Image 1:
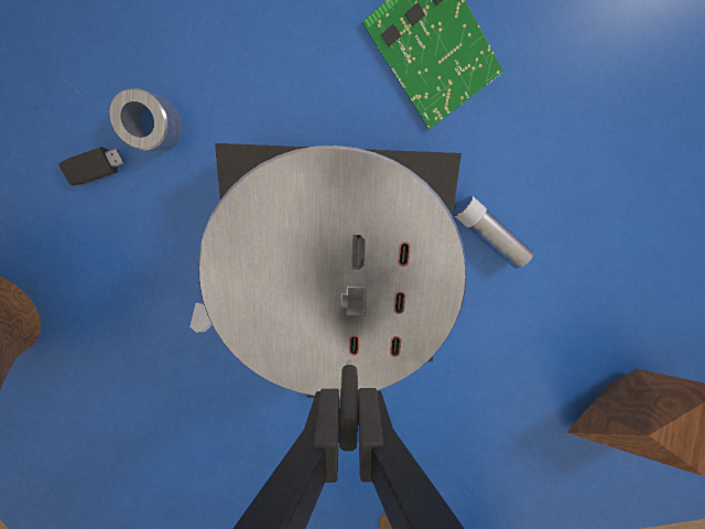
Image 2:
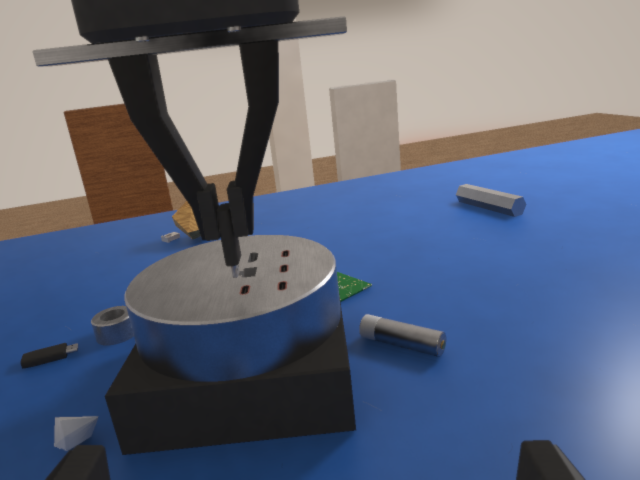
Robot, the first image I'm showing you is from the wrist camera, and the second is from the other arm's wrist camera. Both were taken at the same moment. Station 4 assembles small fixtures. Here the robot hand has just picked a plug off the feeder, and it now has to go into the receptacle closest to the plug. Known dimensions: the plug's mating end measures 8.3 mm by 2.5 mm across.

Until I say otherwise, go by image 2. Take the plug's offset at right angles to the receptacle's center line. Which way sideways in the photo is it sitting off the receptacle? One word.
left
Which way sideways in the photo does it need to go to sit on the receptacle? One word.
right
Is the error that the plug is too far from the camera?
No
